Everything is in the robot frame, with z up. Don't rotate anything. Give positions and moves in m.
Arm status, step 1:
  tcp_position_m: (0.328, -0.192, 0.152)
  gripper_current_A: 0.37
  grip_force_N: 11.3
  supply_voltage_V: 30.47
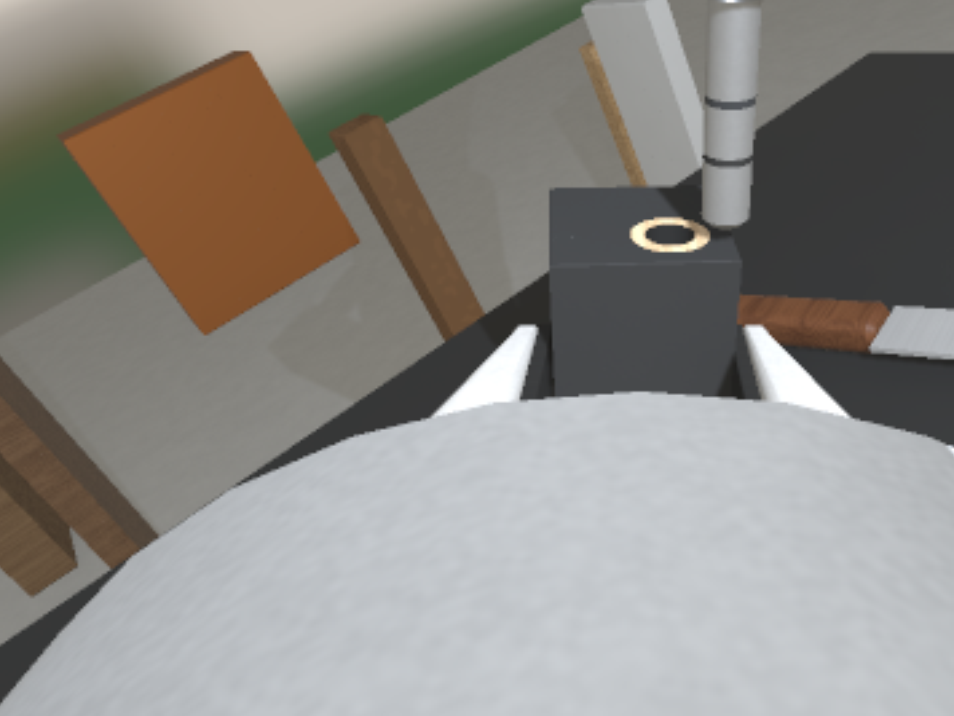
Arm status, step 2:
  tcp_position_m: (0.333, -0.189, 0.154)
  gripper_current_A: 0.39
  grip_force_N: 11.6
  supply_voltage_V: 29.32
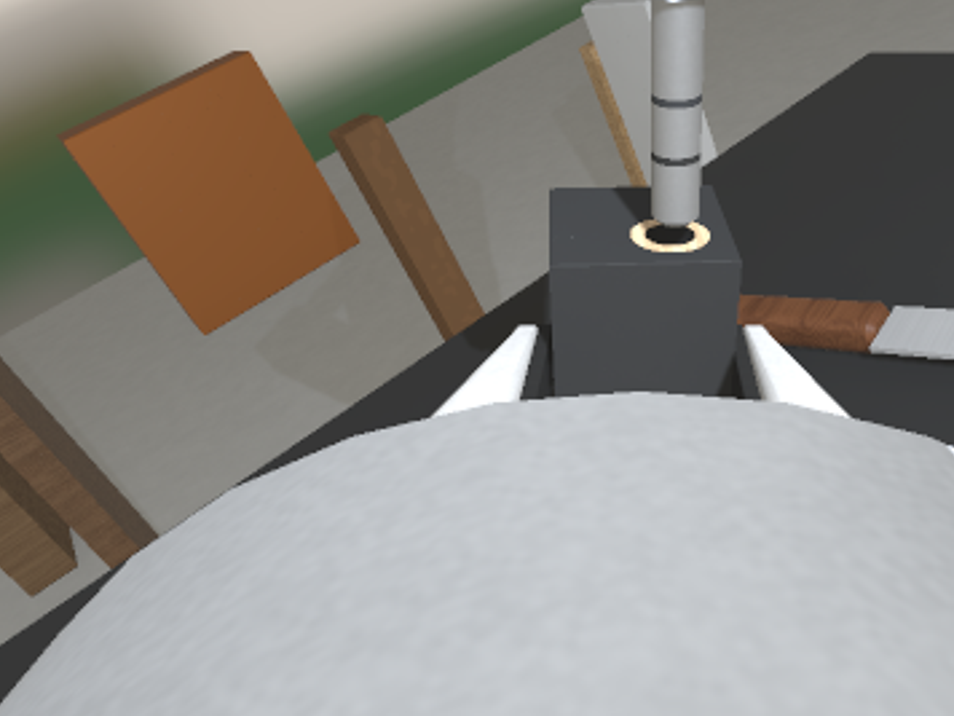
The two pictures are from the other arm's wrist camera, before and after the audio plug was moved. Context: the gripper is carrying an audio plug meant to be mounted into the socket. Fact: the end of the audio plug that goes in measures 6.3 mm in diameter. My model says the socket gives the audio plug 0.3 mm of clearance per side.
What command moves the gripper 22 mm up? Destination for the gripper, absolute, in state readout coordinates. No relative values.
(0.333, -0.189, 0.176)
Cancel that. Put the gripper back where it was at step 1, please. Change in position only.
(-0.005, -0.003, -0.002)
